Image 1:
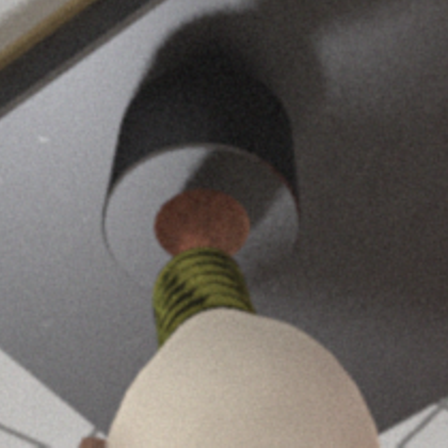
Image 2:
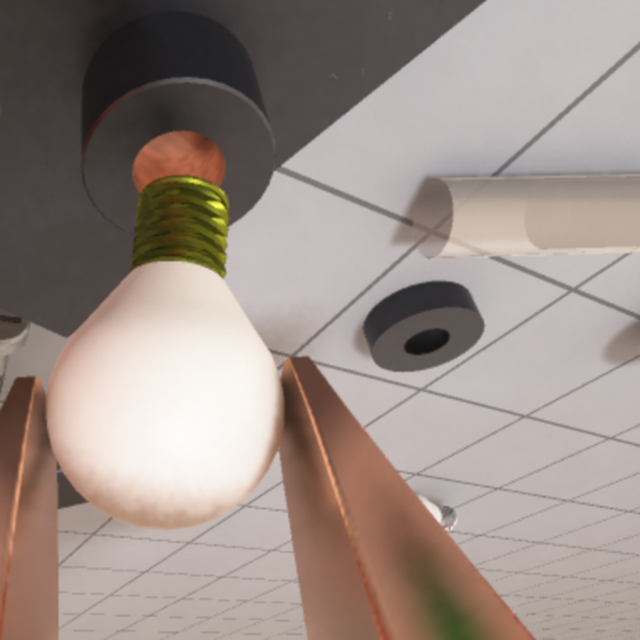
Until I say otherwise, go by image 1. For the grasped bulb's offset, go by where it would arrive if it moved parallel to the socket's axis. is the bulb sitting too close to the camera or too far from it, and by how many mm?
too far from the camera, 1.6 mm

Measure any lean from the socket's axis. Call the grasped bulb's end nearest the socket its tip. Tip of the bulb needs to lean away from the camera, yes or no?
No

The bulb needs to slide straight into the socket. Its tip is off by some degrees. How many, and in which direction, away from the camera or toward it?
14 degrees, away from the camera.

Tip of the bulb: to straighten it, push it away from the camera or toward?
Toward

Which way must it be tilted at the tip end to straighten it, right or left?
right

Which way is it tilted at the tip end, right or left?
left

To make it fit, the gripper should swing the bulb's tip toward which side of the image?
Right
